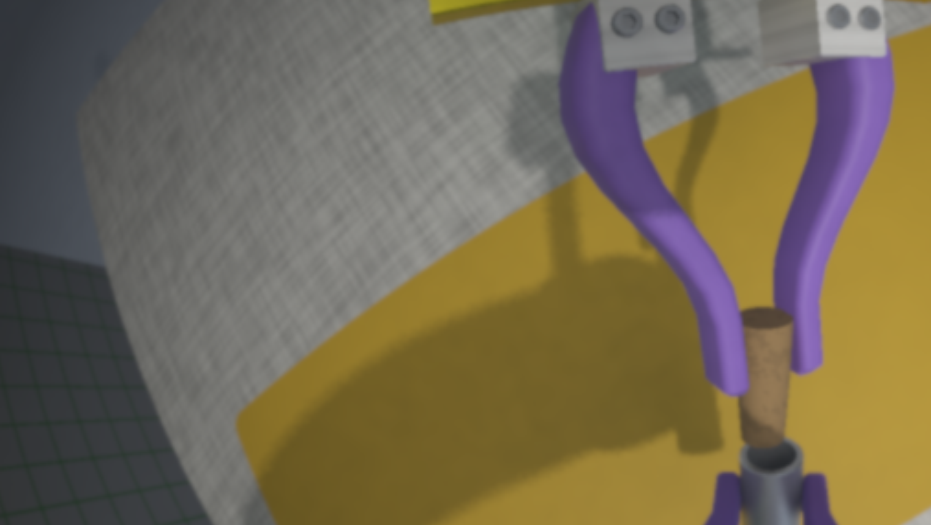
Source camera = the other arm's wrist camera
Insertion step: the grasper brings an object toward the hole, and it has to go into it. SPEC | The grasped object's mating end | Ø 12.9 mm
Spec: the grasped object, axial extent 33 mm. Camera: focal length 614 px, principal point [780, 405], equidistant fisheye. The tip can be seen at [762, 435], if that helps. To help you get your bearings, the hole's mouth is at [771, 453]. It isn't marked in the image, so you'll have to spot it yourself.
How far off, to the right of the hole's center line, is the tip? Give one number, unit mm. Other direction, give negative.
-2

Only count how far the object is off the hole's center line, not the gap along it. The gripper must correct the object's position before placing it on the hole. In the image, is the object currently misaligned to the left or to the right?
To the left

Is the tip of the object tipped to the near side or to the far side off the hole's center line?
near side

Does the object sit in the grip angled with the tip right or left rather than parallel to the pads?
left

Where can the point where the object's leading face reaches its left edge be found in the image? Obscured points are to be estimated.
[740, 435]

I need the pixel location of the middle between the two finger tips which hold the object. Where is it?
[765, 377]

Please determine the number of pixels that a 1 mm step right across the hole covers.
3.8

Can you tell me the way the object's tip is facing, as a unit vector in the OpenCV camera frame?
[-0.02, 0.86, 0.51]

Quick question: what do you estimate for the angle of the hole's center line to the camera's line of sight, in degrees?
51°

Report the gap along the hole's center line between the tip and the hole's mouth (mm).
7 mm

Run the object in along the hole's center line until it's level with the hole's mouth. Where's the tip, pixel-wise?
[762, 455]

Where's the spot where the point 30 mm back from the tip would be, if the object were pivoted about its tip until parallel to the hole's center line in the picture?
[762, 331]

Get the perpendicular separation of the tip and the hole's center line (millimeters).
2 mm
